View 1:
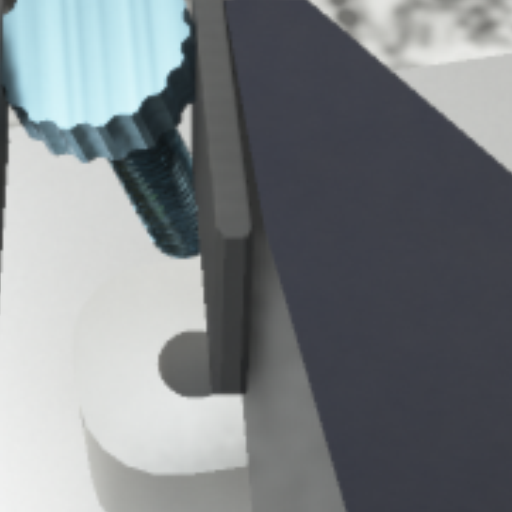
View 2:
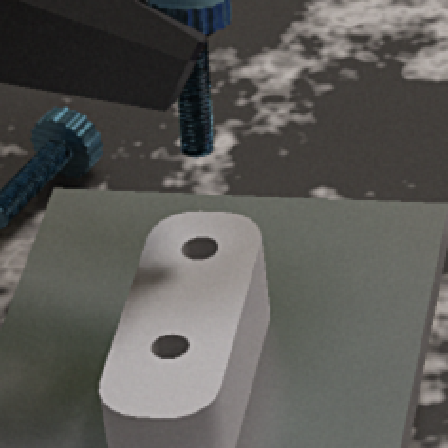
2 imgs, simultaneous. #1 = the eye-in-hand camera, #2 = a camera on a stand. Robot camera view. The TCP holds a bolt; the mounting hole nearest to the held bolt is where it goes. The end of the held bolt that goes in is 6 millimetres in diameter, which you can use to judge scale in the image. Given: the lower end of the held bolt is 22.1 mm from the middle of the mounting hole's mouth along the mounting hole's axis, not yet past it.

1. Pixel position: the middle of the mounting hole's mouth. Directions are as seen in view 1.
[195, 363]
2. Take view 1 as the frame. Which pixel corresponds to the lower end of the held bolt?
[186, 228]
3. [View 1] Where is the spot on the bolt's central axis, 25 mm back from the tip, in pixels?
[105, 72]
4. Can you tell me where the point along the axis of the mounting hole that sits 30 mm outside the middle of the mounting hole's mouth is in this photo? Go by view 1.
[187, 199]
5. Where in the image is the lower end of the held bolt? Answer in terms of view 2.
[197, 151]
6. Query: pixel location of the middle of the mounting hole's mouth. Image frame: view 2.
[200, 248]
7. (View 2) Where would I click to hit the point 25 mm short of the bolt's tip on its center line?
[189, 18]
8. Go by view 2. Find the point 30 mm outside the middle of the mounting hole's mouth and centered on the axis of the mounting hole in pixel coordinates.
[182, 114]
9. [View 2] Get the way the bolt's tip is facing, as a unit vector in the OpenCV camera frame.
[0.03, 0.87, 0.49]
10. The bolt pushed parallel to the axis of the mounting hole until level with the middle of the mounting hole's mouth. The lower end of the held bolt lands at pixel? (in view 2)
[209, 248]
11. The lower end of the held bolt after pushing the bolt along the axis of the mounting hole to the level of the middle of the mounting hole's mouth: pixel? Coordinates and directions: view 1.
[192, 346]
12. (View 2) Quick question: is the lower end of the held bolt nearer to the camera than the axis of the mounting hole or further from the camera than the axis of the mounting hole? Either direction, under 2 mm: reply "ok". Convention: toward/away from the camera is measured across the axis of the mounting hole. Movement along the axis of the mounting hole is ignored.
ok
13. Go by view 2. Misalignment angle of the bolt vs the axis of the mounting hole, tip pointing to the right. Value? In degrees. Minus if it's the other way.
-4
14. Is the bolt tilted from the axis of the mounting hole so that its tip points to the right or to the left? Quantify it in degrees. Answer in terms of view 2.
left, 4 degrees
